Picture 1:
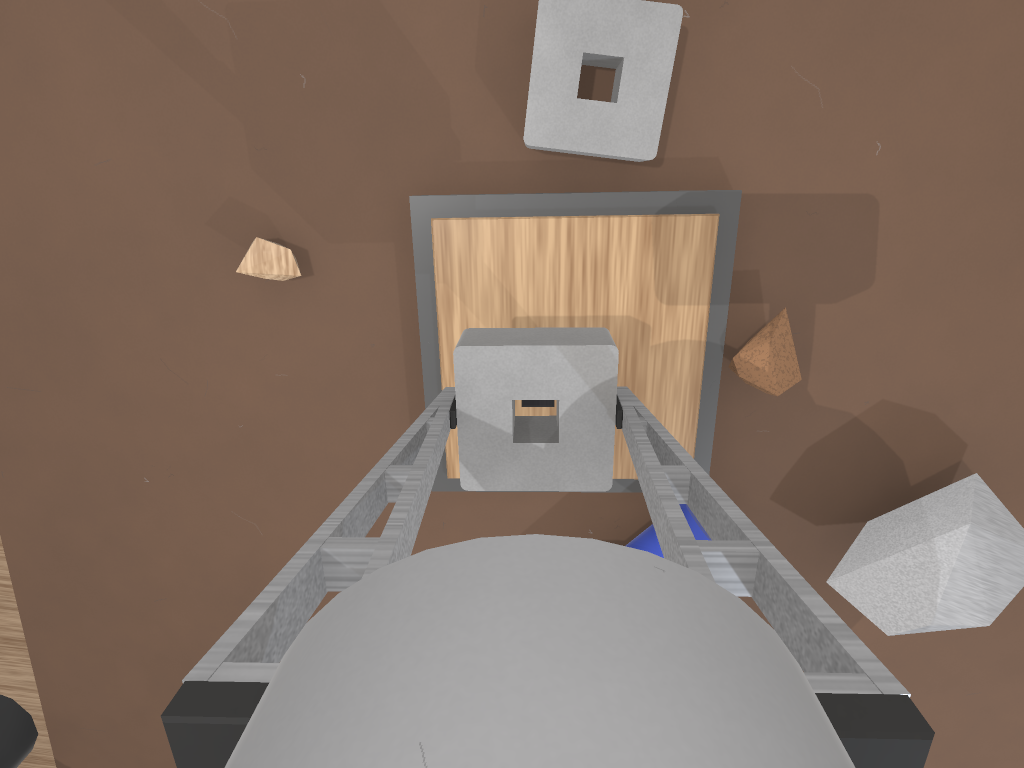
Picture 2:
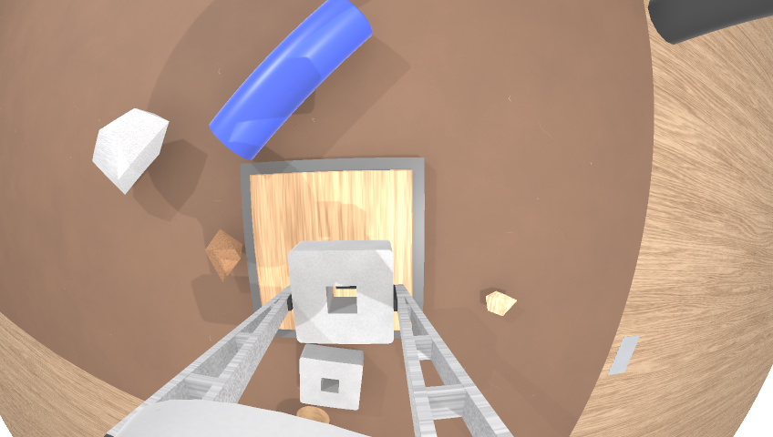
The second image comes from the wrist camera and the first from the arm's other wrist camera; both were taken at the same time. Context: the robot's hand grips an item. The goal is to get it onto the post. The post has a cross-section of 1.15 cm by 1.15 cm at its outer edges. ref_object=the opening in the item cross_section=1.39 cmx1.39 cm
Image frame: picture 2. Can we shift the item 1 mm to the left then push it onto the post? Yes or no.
Yes. It's already straight, so go ahead.
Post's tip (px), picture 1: (537, 392)
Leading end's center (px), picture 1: (535, 396)
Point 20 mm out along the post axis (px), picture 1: (538, 415)
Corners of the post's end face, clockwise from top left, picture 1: (523, 379), (552, 379), (551, 405), (523, 405)
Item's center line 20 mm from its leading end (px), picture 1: (535, 420)
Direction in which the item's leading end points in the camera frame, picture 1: [0.04, -0.34, 0.94]
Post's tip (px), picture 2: (345, 279)
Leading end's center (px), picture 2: (345, 284)
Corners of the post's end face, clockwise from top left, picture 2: (336, 271), (354, 271), (354, 287), (337, 287)
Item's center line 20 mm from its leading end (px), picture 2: (341, 299)
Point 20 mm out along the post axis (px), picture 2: (341, 293)
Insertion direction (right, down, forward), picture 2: [-0.03, -0.14, 0.99]
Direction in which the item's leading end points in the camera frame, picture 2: [-0.03, -0.15, 0.99]
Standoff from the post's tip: 6 mm
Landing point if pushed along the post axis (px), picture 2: (346, 280)
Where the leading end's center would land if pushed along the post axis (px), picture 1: (535, 390)
